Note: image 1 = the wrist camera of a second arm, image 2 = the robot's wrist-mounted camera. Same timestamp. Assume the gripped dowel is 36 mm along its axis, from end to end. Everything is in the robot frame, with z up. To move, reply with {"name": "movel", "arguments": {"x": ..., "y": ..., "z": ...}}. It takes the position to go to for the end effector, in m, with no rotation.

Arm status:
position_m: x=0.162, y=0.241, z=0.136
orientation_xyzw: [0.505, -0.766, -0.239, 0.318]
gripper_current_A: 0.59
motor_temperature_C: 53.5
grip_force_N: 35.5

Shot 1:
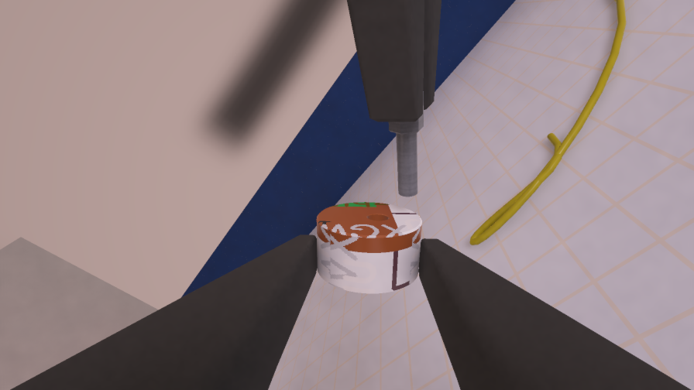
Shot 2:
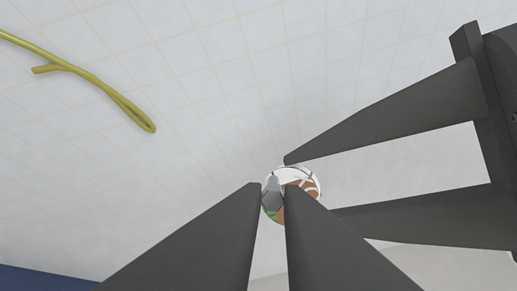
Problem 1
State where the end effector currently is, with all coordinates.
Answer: x=0.162, y=0.241, z=0.136
